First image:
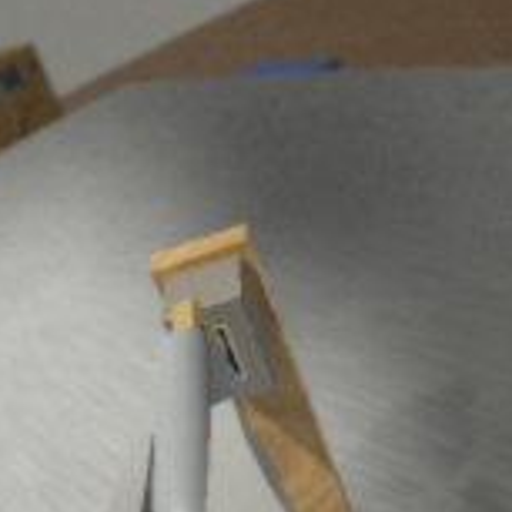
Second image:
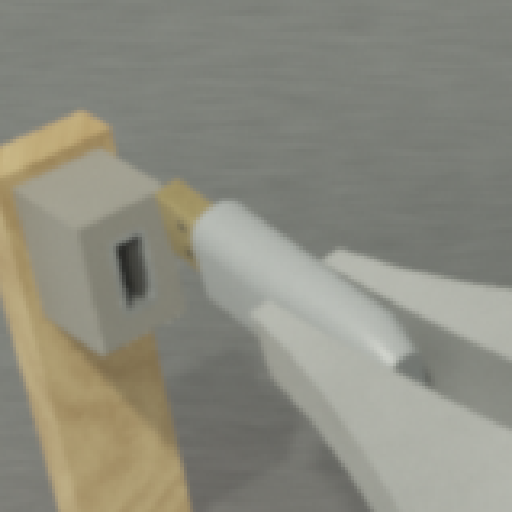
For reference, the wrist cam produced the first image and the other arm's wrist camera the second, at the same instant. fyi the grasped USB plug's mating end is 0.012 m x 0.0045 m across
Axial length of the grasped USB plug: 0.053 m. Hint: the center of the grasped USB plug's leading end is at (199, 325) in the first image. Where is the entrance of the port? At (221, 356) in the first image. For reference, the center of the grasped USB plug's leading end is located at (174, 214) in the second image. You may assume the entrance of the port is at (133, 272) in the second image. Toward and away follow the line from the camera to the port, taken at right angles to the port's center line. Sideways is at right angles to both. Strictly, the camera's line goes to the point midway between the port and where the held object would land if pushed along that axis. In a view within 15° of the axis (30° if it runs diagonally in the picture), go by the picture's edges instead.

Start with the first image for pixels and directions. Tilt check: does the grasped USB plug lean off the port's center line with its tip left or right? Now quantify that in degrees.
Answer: Left, 2 deg
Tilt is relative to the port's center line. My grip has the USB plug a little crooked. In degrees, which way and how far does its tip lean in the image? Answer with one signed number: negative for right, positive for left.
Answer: 2°
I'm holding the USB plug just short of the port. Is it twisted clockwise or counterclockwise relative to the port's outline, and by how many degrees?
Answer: Counterclockwise, 9 degrees.
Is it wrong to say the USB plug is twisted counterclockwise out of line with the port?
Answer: No
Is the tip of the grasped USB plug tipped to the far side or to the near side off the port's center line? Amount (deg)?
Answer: Near side, 6 deg
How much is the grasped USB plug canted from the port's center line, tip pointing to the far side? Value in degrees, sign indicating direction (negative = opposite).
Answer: -6
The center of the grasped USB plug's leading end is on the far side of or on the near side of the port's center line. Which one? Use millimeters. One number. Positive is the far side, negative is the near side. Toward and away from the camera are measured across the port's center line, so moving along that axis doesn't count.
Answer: -15.3
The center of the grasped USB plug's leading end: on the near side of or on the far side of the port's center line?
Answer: Near side
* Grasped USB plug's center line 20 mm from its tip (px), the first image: (201, 398)
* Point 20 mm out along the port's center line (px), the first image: (222, 415)
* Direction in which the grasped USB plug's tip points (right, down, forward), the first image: [-0.02, -0.52, 0.86]
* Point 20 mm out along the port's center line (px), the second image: (208, 321)
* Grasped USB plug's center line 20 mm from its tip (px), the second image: (257, 276)
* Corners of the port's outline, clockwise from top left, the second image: (113, 246), (139, 233), (153, 298), (128, 311)
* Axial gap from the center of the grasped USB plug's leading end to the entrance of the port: 13.5 mm
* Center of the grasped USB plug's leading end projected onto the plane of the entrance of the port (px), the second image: (123, 183)
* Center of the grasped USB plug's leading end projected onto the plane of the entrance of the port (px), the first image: (200, 289)
